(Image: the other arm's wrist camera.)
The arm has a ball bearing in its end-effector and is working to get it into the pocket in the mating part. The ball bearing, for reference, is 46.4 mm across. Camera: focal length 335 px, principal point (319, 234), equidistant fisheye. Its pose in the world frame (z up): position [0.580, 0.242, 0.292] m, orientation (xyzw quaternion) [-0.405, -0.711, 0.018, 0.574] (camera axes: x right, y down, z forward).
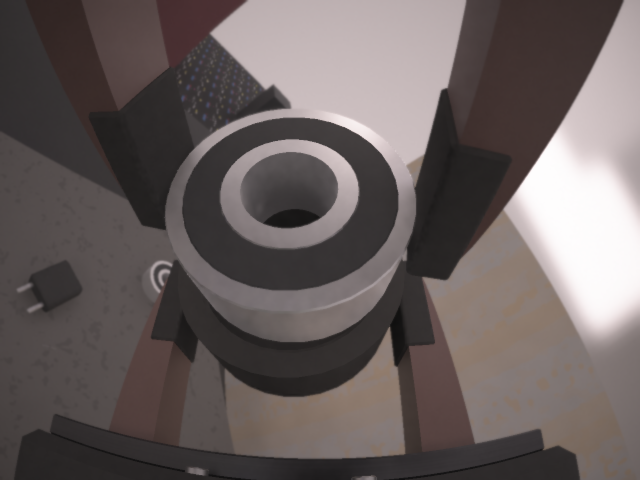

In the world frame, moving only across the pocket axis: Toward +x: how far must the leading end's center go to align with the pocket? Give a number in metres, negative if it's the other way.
-0.0025

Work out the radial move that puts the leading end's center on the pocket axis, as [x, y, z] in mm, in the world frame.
[-2.5, -2.0, -1.2]

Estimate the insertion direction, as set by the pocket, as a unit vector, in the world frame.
[-0.32, 0.75, -0.58]

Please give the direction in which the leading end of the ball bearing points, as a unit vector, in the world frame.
[-0.42, 0.71, -0.56]

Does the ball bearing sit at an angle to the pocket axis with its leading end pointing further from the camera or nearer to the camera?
Further

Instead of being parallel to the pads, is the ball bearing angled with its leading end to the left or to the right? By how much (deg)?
Left, 1.8°

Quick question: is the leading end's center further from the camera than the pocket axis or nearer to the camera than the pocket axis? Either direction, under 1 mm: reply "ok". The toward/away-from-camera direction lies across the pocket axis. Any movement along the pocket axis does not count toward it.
Nearer

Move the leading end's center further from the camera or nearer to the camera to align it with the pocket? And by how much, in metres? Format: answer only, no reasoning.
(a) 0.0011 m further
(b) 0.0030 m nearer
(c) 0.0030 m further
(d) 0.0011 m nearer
c

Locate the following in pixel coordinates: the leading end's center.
(293, 240)

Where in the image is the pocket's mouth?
(289, 262)

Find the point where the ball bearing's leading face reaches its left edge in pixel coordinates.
(194, 251)

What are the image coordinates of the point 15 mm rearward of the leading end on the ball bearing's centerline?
(290, 200)

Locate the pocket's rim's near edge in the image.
(298, 348)

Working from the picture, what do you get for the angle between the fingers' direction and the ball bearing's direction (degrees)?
7.4°

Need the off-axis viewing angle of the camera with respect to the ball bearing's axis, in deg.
30.3°

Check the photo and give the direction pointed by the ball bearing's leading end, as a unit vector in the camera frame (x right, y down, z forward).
[-0.02, 0.52, 0.86]

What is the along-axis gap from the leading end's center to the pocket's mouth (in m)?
0.0132 m

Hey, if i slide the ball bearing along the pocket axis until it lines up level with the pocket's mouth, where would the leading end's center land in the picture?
(296, 271)

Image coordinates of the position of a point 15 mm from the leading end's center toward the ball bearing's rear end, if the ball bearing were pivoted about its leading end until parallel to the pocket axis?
(289, 193)

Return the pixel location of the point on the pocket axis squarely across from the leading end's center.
(285, 231)
